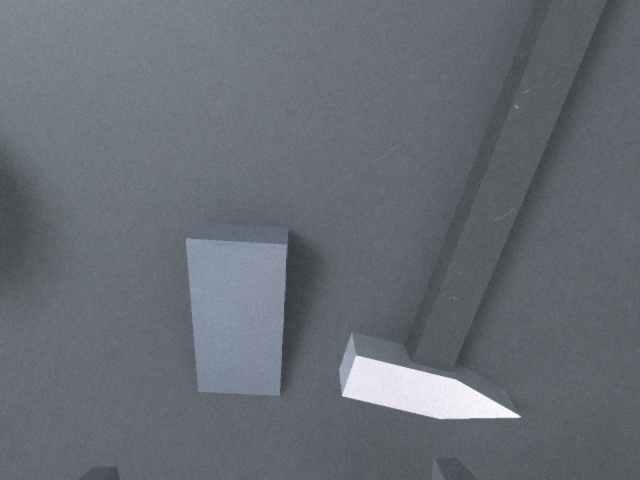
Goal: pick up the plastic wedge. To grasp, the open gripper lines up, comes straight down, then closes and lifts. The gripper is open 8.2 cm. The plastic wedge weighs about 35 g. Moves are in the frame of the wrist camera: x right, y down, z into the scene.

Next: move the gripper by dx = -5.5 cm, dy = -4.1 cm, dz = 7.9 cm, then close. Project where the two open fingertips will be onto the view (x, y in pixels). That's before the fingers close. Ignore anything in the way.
(66, 291) and (260, 288)

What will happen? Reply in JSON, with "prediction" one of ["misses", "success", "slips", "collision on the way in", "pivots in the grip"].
{"prediction": "collision on the way in"}

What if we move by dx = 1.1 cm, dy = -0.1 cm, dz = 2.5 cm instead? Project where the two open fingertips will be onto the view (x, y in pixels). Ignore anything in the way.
(187, 438) and (448, 432)
